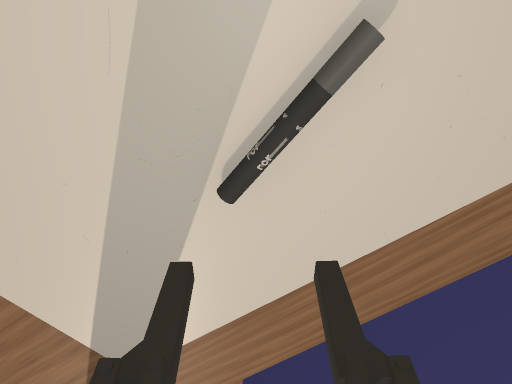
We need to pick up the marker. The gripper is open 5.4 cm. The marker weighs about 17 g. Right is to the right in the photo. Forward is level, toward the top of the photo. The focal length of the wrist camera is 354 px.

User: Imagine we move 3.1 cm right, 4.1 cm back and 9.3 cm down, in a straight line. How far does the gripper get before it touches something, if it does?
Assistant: All the way
